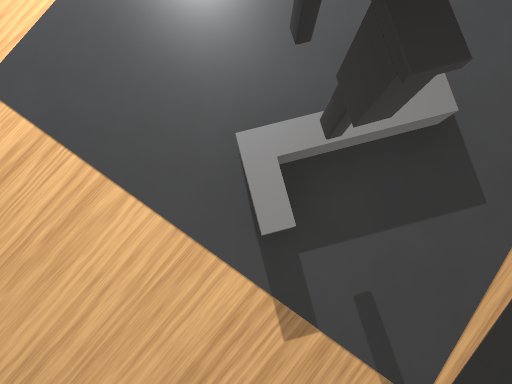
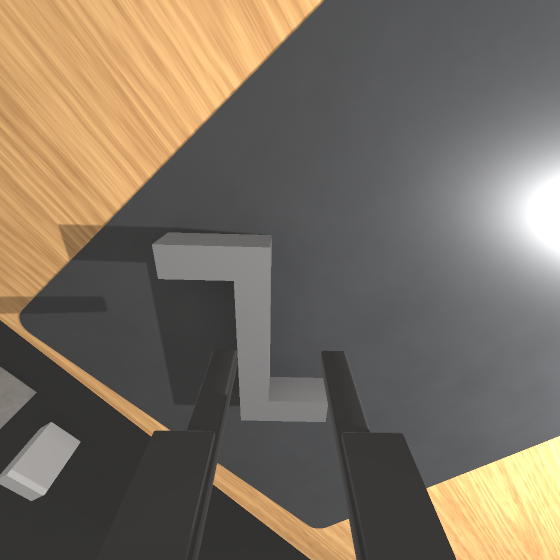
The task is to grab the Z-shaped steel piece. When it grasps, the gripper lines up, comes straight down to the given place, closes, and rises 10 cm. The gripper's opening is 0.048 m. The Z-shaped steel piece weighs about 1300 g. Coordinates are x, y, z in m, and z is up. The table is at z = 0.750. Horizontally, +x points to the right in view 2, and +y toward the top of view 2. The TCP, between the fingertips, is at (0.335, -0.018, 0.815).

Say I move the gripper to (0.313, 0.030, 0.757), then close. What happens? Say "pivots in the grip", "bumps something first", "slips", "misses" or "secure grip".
bumps something first
